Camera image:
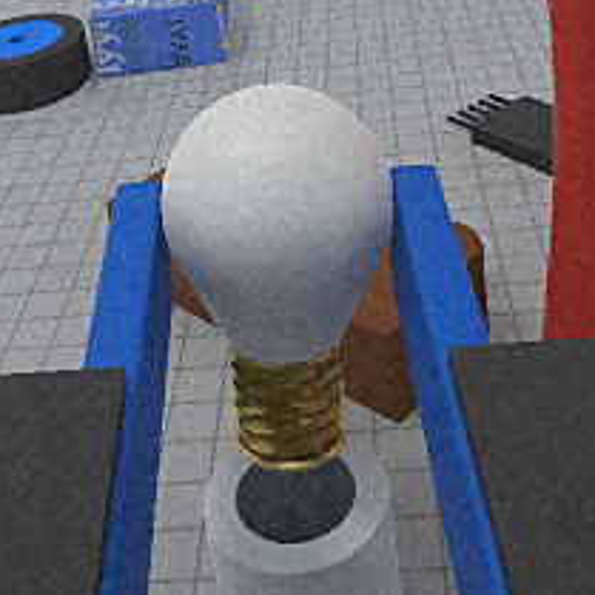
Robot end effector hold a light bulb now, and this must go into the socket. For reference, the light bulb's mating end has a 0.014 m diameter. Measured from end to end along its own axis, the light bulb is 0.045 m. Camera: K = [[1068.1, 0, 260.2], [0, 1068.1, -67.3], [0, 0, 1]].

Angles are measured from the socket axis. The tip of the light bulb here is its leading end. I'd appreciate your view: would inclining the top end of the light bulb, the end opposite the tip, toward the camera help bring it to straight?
Yes
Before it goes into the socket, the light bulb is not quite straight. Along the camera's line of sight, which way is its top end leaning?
Away from the camera
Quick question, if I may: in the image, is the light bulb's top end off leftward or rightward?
It is off 5° rightward.
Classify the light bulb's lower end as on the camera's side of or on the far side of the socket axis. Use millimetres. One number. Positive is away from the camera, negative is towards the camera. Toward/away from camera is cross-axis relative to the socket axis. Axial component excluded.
2
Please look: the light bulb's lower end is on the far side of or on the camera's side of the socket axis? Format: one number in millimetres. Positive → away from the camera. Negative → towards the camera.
2
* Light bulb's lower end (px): (291, 439)
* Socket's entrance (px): (295, 492)
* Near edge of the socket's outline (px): (303, 542)
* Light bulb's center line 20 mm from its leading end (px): (282, 286)
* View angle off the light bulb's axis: 57°
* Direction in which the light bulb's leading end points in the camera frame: [0.06, 0.99, 0.13]
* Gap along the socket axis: 6 mm
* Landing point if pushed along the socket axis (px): (297, 479)
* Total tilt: 11°
